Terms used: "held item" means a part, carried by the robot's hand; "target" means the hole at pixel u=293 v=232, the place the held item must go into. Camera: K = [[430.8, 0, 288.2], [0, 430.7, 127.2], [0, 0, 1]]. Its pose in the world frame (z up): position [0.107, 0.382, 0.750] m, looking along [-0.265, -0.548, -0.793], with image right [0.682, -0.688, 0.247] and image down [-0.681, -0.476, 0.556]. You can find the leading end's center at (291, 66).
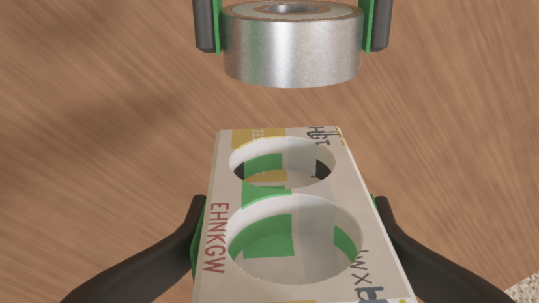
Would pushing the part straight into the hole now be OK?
No. Shift the part 1 mm to the right and 20 mm nearer to the camera. Then push it straight in.
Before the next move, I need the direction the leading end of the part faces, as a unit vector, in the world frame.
[-0.73, -0.65, 0.19]
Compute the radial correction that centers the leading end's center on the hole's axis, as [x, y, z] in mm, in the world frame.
[-0.6, 5.3, 19.4]
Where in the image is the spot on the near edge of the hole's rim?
(292, 283)
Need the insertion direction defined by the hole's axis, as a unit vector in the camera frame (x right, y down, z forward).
[-0.01, 0.90, 0.43]
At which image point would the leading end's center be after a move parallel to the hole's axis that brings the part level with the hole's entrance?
(290, 194)
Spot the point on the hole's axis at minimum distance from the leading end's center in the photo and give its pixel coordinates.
(295, 89)
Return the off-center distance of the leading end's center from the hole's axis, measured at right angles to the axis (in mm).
20 mm
